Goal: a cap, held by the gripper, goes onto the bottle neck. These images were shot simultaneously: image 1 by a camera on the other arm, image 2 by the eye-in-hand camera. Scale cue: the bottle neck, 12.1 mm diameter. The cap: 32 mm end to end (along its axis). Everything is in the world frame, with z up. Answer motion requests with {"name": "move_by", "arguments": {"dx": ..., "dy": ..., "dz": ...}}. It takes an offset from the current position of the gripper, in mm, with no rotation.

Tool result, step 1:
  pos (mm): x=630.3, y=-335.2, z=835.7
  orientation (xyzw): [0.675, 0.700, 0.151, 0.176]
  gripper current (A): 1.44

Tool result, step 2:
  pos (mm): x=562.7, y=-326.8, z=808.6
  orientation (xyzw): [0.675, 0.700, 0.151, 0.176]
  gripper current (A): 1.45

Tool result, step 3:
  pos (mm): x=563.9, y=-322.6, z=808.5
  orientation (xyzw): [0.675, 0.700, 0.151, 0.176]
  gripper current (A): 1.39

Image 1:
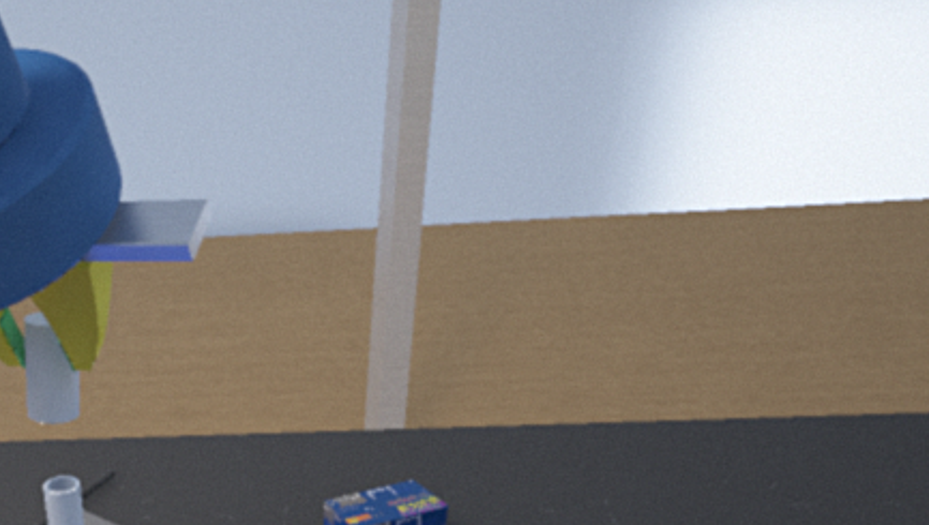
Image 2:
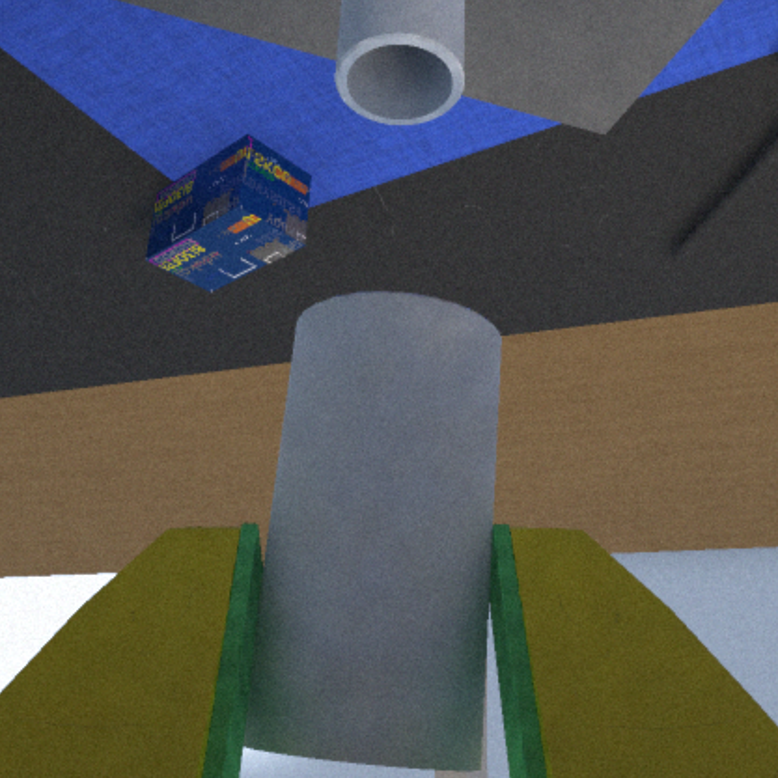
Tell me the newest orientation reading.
[0.675, 0.700, 0.151, 0.176]

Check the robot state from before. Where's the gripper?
x=563.9, y=-322.6, z=808.5

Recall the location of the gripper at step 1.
x=630.3, y=-335.2, z=835.7
